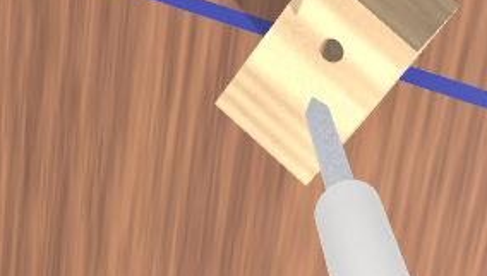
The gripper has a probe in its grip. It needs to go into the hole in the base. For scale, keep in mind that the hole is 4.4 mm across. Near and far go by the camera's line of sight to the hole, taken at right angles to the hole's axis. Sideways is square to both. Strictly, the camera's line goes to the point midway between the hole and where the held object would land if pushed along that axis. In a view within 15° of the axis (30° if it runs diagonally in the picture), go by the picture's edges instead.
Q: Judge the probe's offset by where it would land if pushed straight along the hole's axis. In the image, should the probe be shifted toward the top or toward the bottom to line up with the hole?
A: Toward the top

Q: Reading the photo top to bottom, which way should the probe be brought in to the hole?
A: Toward the top

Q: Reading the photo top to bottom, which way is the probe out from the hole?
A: Toward the bottom

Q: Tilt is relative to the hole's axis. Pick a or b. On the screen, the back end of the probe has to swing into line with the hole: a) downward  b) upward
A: b

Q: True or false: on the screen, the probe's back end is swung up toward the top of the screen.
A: False

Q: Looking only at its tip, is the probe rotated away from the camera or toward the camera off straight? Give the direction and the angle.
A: Away from the camera, 25°

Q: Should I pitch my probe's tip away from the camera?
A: No.

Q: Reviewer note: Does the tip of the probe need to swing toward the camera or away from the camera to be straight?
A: The tip needs to swing 25° toward the camera.
